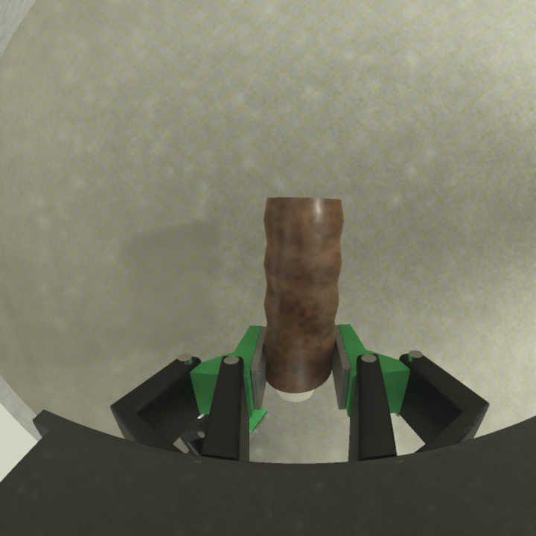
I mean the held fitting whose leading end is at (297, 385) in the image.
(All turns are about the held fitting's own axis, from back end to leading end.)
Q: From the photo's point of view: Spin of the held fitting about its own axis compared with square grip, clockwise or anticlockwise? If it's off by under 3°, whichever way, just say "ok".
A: clockwise
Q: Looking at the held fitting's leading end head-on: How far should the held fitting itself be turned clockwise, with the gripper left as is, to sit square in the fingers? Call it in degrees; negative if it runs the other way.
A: 17
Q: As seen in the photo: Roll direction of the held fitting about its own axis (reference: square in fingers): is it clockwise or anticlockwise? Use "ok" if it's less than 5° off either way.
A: clockwise
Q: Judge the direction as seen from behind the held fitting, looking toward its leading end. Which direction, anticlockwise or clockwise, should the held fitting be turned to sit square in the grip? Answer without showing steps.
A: anticlockwise
